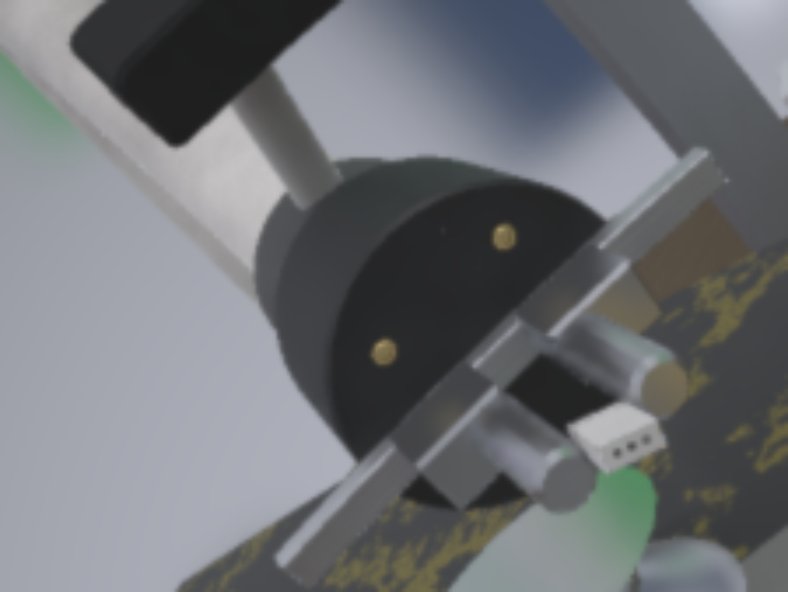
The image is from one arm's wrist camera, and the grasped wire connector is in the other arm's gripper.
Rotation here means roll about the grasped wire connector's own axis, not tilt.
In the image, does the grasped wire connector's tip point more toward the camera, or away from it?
Toward
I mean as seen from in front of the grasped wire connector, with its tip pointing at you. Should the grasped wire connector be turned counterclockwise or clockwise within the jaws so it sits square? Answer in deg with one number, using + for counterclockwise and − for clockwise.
18.9
